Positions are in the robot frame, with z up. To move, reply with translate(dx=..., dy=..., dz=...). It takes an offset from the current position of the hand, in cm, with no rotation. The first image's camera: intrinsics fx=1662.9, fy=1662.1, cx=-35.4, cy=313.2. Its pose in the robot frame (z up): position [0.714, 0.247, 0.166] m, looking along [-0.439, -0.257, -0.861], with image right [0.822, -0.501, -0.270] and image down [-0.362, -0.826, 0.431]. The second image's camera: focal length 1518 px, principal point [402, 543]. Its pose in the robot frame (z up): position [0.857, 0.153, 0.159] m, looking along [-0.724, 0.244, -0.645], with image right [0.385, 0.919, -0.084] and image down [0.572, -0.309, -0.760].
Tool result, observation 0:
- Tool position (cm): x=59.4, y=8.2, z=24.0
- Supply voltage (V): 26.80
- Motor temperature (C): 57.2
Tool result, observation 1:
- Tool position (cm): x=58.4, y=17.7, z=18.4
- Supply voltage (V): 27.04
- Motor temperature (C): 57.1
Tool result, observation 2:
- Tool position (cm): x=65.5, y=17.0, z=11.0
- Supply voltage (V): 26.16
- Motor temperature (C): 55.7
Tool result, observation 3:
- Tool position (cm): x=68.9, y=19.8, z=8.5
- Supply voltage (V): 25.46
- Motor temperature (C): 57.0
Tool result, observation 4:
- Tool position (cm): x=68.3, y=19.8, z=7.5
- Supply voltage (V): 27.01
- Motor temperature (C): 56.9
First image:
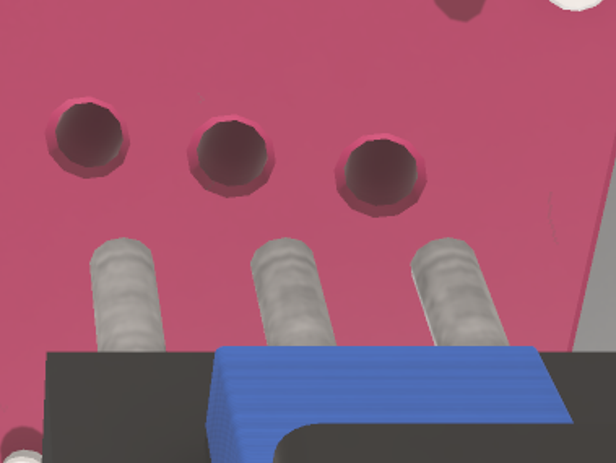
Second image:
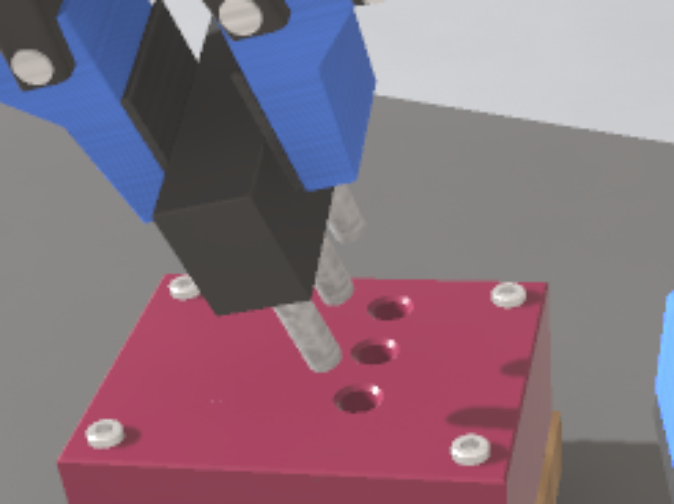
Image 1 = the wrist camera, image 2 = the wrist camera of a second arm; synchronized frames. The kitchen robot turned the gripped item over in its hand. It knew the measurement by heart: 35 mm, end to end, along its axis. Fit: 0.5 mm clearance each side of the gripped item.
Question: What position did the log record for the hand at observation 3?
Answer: x=68.9, y=19.8, z=8.5
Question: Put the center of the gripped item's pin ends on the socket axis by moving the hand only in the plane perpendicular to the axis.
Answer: translate(dx=-0.3, dy=0.5, dz=0.0)
